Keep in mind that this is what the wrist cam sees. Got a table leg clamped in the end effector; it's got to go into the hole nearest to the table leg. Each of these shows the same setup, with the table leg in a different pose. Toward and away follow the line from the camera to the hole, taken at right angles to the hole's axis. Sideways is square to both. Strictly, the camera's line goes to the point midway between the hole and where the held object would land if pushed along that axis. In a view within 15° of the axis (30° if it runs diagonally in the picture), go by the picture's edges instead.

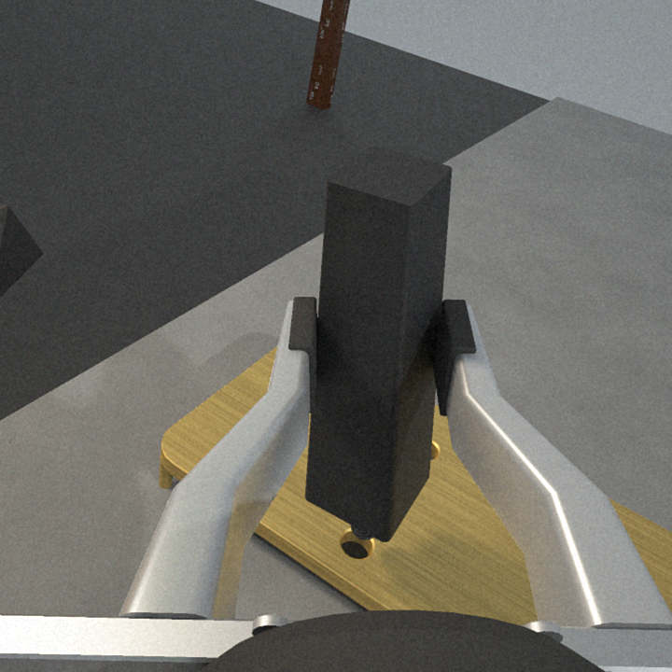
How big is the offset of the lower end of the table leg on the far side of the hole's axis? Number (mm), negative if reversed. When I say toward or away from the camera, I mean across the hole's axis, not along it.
-2

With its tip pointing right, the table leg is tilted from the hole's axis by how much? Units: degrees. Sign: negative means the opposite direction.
8.6

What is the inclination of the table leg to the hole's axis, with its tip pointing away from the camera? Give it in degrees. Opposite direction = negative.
7.6
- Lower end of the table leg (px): [365, 527]
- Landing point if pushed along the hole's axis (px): [357, 549]
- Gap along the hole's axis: 13 mm

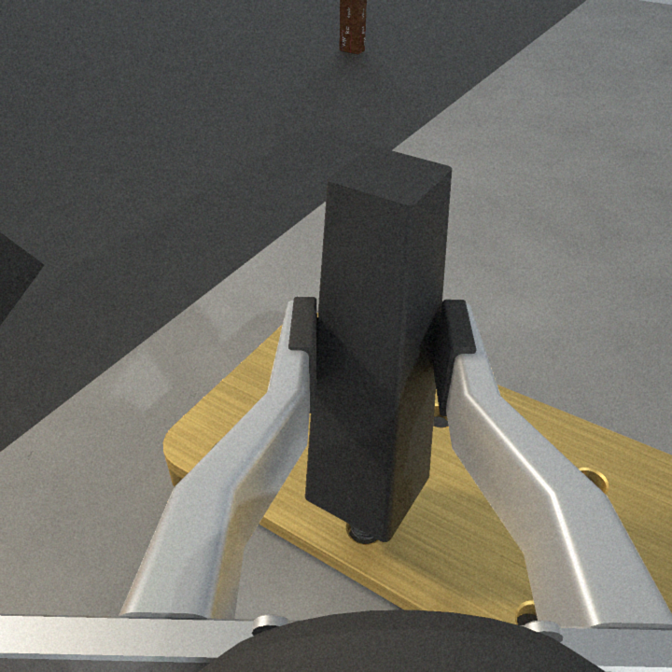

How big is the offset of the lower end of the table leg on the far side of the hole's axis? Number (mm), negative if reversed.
0

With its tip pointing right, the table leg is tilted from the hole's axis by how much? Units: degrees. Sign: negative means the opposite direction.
0.0

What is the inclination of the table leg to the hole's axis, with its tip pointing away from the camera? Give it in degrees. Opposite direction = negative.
0.0
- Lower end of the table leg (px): [365, 527]
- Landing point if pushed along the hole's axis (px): [365, 527]
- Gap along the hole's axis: 0 mm

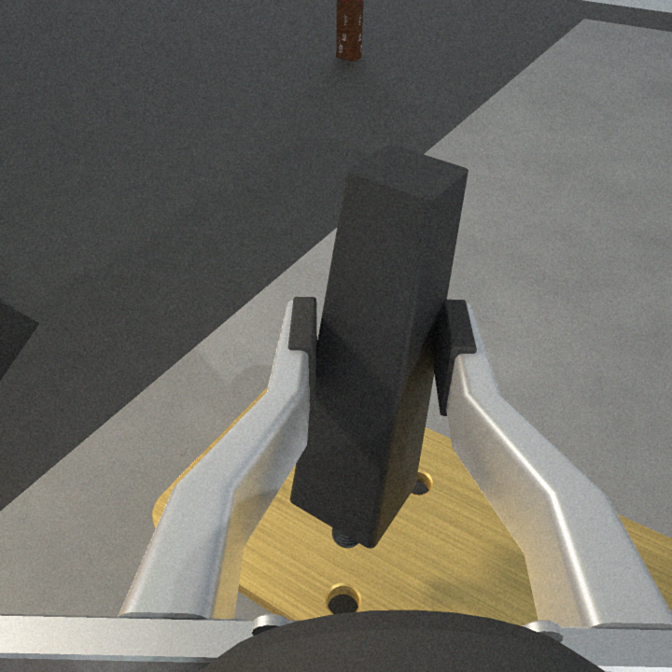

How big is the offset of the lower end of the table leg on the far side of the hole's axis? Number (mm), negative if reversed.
7

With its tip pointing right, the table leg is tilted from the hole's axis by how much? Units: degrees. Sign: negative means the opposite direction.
-4.4

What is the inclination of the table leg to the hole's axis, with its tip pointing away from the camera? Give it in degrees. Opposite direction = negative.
-2.5
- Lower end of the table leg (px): [346, 535]
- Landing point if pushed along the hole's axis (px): [344, 580]
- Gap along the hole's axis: 30 mm

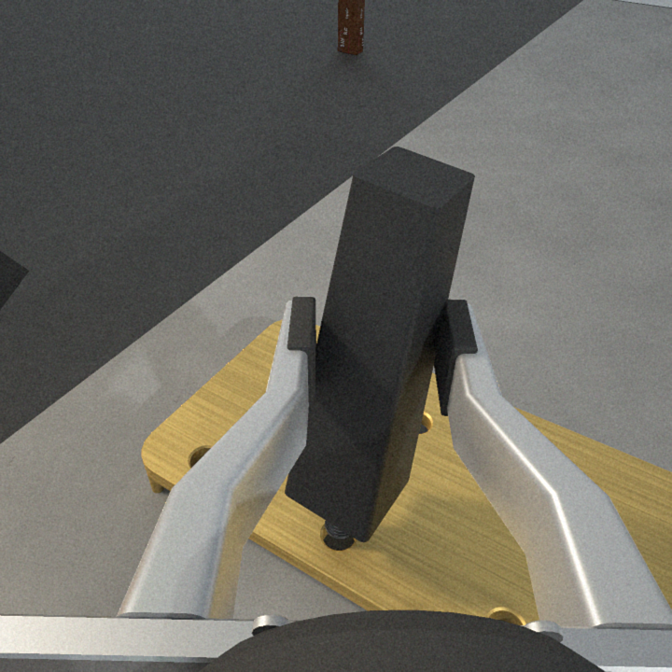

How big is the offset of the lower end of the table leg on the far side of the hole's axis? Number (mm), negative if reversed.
0

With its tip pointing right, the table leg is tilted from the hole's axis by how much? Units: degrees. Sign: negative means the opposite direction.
-6.1

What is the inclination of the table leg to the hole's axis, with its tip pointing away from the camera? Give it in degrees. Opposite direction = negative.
-0.2
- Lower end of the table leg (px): [339, 526]
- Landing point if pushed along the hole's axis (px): [339, 533]
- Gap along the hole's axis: 4 mm

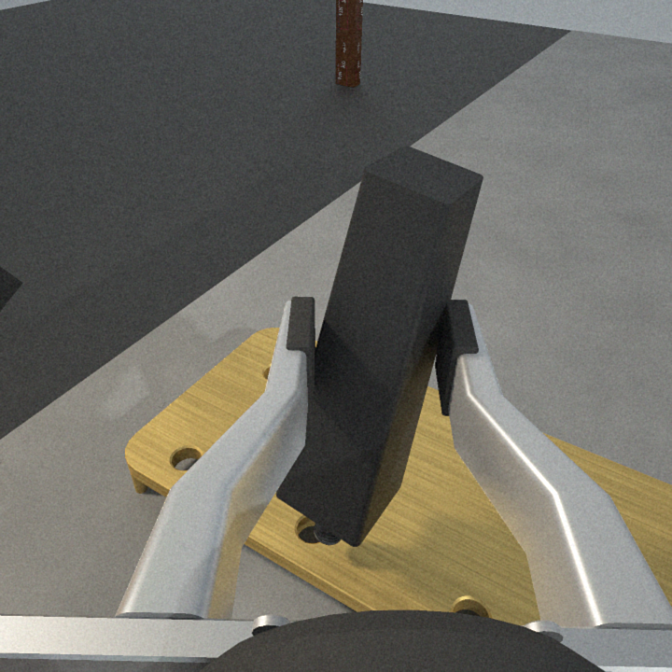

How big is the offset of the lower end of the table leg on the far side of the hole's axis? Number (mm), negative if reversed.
-8

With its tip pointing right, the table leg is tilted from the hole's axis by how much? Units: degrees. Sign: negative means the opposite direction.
-8.7

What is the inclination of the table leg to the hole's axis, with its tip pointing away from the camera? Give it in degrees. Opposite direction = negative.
0.9
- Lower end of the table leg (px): [328, 532]
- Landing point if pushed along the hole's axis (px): [328, 549]
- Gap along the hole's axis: 9 mm

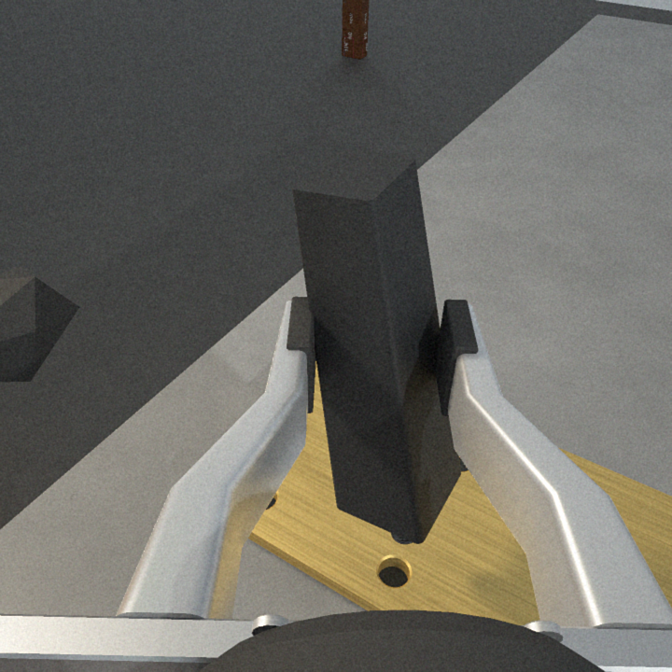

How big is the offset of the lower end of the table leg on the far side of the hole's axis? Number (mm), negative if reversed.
0

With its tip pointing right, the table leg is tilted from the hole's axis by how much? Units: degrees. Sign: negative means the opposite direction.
9.4
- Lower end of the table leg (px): [405, 531]
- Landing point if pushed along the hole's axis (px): [399, 573]
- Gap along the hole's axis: 27 mm

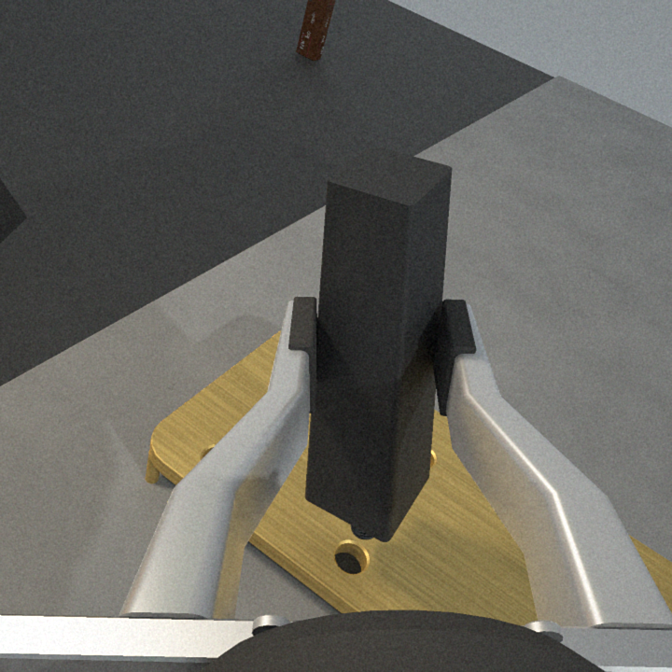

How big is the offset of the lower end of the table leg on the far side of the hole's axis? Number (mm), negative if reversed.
5

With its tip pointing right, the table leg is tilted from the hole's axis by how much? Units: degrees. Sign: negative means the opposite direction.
13.5

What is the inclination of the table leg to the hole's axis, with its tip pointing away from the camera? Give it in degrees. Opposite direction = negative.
7.6
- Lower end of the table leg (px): [365, 527]
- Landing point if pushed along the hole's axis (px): [354, 545]
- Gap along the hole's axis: 12 mm

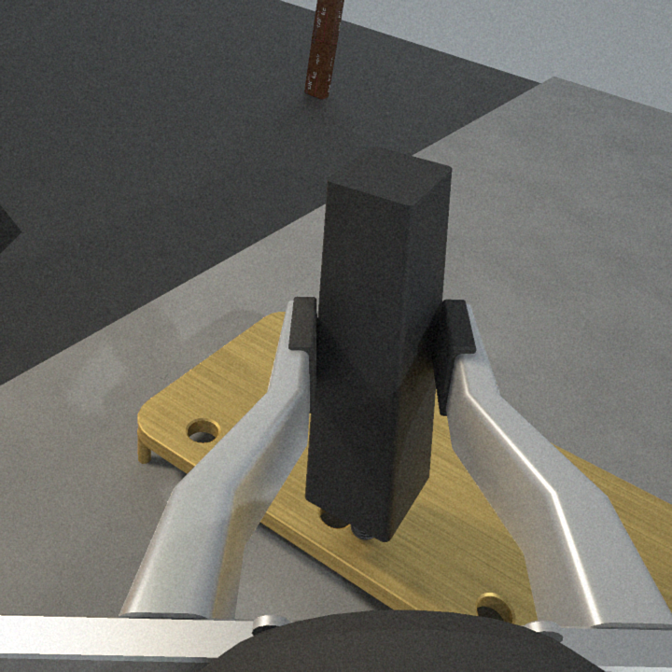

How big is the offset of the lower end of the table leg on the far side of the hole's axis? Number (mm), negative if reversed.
-3

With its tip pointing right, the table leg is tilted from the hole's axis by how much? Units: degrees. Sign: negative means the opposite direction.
8.1

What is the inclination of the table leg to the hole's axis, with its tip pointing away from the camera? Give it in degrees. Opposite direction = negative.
6.2
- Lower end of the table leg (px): [365, 527]
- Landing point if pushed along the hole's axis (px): [363, 531]
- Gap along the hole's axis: 2 mm
